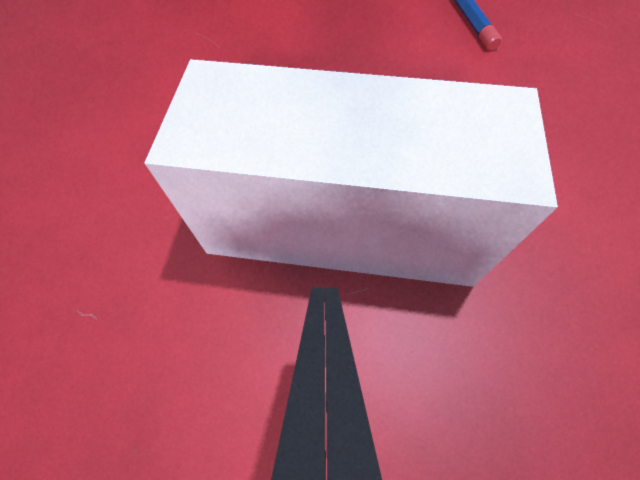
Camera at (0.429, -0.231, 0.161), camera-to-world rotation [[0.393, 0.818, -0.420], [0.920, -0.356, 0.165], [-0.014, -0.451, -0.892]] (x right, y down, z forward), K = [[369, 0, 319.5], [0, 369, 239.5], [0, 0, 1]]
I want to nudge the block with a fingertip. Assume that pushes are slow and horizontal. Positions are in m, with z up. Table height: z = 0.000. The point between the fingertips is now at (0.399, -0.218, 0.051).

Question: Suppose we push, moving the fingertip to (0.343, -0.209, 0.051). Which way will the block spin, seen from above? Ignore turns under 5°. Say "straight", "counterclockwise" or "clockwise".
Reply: clockwise

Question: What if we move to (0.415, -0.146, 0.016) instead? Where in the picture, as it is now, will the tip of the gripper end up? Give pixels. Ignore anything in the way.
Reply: (504, 299)

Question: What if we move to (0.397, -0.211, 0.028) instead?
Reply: (340, 313)

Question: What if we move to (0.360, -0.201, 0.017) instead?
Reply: (326, 235)

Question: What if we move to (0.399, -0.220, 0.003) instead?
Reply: (320, 342)

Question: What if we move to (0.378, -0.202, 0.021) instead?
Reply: (340, 268)

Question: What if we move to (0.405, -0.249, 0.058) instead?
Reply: (230, 366)

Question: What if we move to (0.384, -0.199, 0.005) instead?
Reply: (352, 291)
